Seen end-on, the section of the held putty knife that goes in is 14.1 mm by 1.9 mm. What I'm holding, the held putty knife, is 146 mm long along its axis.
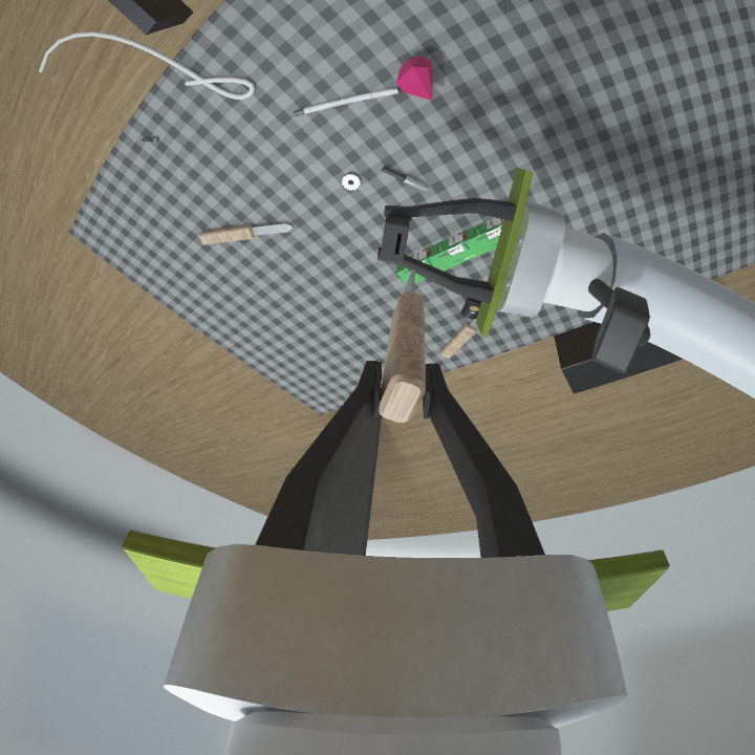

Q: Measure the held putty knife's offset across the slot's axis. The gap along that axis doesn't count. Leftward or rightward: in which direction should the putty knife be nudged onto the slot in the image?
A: Leftward
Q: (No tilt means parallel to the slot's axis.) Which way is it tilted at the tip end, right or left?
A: right
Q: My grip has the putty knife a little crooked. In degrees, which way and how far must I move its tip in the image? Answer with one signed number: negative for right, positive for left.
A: 2.2°
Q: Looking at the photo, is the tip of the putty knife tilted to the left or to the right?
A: To the right.
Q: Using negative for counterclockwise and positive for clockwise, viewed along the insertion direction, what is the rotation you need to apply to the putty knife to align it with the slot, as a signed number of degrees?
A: -10.8°
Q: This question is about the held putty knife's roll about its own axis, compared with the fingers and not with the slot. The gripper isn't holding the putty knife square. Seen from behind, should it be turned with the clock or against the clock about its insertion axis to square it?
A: It should be turned against the clock.
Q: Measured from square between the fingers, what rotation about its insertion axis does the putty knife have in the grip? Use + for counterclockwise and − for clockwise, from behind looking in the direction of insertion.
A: -18.1°
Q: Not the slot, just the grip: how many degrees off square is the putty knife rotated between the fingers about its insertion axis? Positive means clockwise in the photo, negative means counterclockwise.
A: 18.1°
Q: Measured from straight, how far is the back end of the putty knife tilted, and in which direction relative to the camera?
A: 2.0°, toward the camera
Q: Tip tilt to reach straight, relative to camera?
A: 2.0° toward the camera.
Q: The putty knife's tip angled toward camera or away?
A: away
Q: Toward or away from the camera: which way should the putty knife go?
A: Toward the camera
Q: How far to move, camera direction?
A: 21.0 mm toward the camera.
